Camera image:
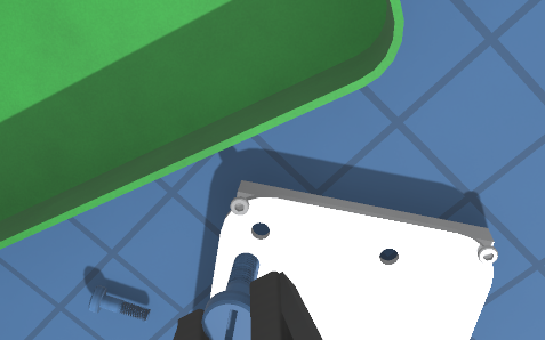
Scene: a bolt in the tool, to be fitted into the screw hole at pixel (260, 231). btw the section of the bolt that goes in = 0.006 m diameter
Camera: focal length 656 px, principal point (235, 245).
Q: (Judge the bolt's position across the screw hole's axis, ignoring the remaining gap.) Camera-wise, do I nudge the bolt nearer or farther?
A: farther

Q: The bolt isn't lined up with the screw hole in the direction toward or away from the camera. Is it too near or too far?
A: Too near

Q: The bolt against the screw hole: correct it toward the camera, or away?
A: away
